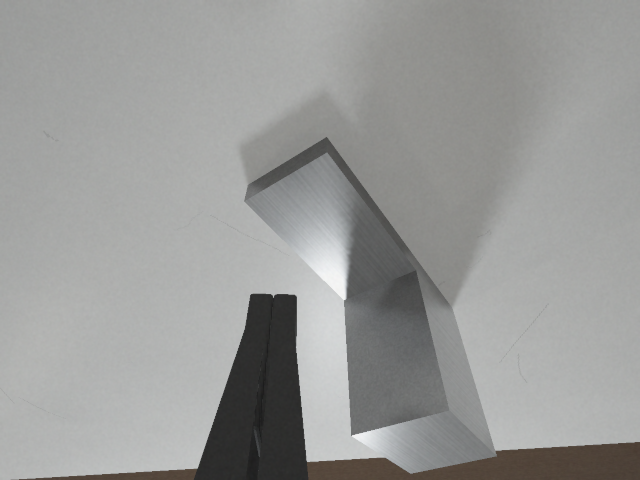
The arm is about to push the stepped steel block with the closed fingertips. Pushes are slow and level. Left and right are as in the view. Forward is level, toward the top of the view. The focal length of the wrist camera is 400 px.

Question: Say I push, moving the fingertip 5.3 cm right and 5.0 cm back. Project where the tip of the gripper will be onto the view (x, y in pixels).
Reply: (424, 392)

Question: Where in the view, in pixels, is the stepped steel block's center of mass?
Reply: (399, 338)

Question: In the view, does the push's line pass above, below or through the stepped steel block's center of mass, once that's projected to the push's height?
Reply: Through it

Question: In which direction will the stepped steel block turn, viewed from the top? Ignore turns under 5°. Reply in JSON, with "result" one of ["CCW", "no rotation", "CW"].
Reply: {"result": "no rotation"}

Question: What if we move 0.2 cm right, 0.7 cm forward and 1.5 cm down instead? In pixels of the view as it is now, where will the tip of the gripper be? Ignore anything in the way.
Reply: (284, 258)

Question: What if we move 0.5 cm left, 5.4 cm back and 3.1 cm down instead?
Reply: (278, 328)
